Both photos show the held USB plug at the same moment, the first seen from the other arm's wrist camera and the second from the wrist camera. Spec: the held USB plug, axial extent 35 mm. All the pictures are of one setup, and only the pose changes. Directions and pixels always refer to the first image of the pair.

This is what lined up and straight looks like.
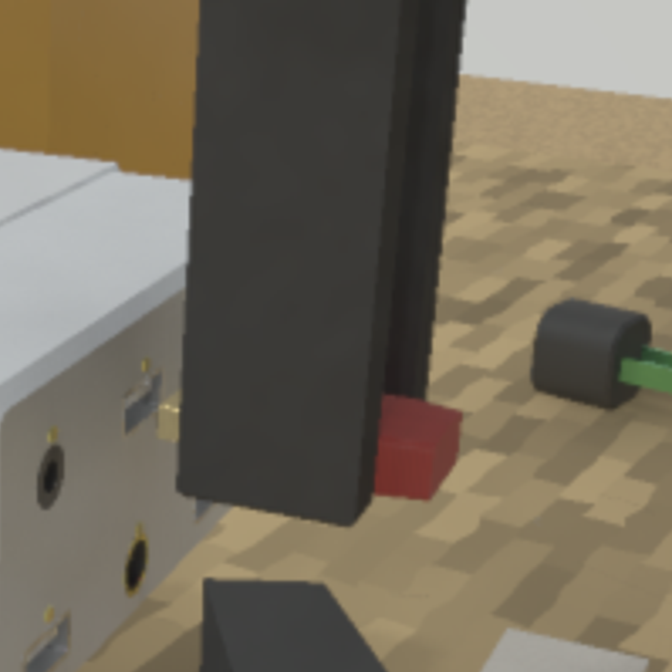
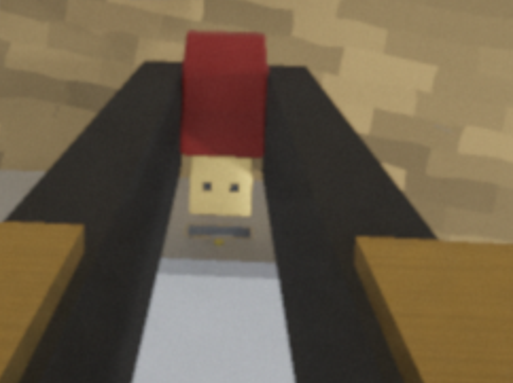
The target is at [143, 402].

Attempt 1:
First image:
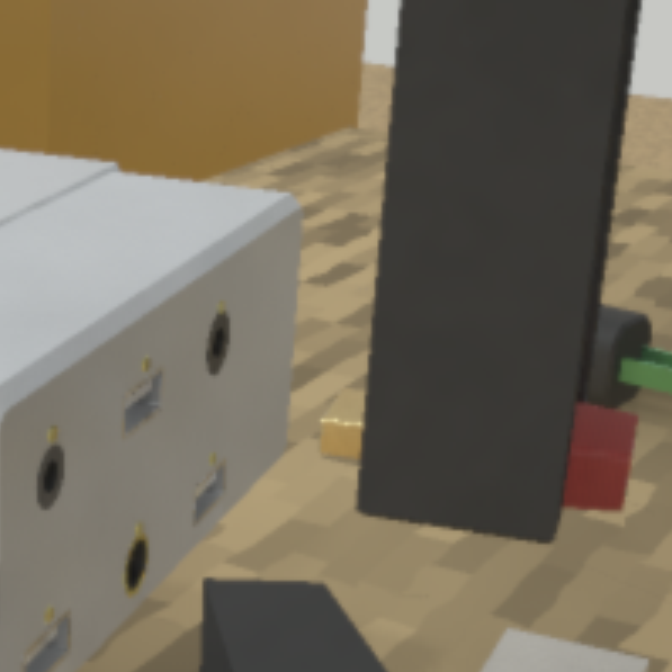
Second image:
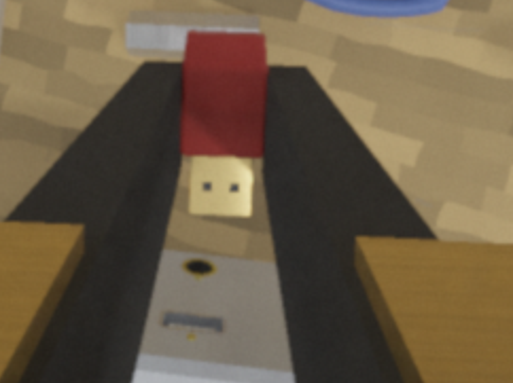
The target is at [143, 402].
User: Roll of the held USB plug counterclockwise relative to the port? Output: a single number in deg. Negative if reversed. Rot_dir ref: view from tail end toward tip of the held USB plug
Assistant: 1

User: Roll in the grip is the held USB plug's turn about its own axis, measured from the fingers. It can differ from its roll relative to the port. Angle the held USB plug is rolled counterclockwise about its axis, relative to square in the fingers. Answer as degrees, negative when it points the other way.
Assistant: 0

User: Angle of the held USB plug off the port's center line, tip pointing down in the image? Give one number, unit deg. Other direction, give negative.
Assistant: 1

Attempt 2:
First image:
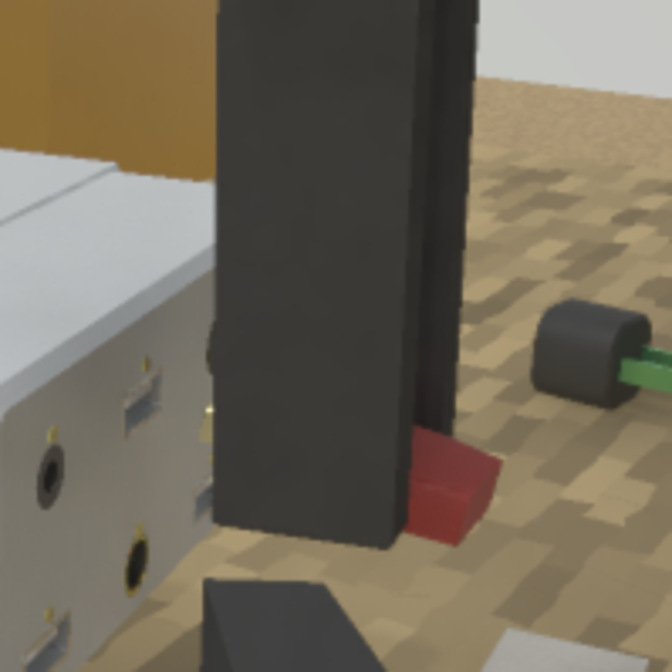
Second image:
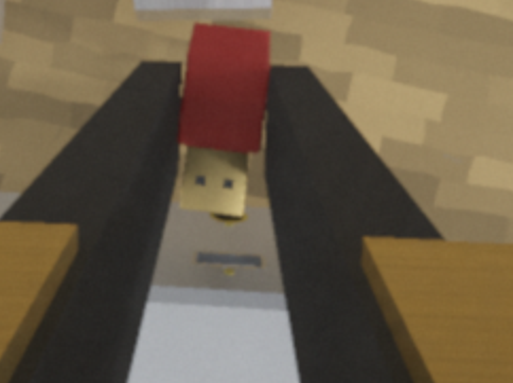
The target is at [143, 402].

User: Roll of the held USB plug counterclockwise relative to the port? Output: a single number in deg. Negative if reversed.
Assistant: 0

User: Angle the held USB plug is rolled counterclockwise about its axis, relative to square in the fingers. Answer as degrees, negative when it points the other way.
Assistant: 0

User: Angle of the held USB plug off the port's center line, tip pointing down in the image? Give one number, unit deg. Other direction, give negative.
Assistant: -9

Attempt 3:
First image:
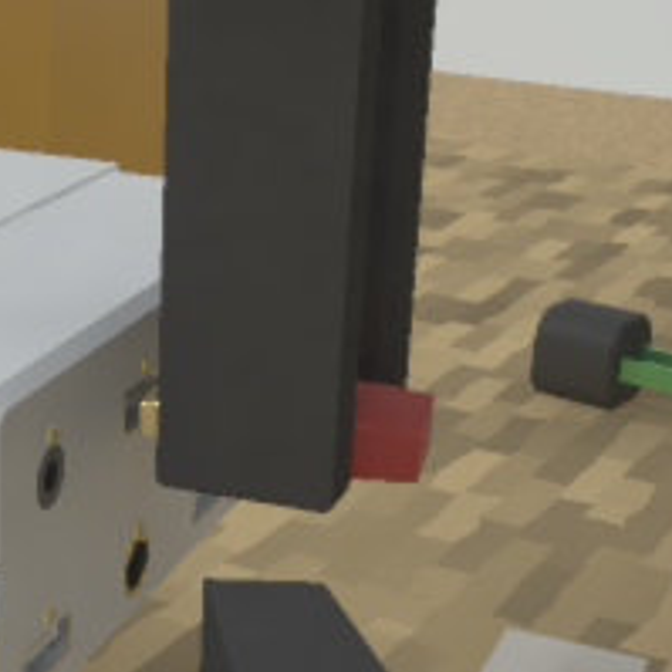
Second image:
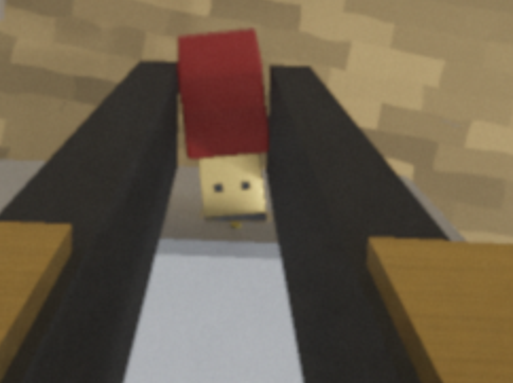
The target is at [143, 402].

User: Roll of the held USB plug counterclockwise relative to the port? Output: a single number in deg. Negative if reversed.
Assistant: 0

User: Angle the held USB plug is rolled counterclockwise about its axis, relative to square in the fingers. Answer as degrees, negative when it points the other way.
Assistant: 0

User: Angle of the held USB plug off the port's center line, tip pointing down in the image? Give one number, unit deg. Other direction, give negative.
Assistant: 3

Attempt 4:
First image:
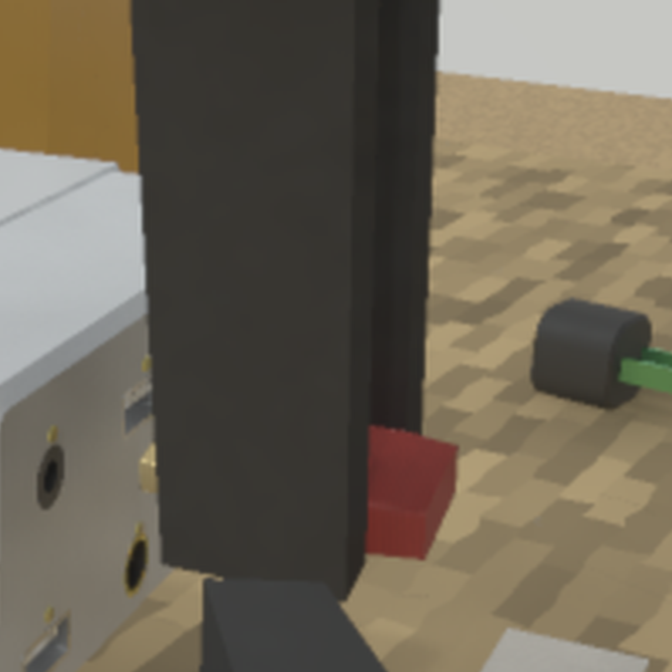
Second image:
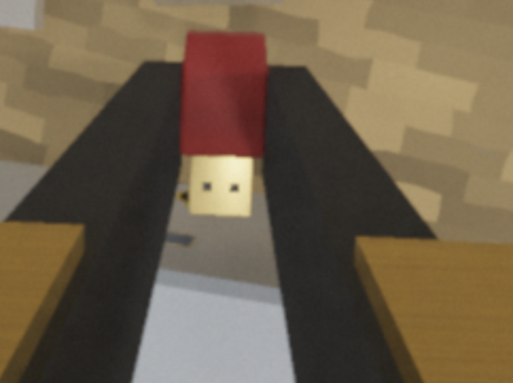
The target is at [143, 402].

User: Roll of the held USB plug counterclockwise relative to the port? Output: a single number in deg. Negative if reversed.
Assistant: 13

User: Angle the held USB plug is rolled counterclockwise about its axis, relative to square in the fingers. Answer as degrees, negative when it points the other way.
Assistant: 0

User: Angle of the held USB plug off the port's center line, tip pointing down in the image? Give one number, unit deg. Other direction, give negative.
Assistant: 0
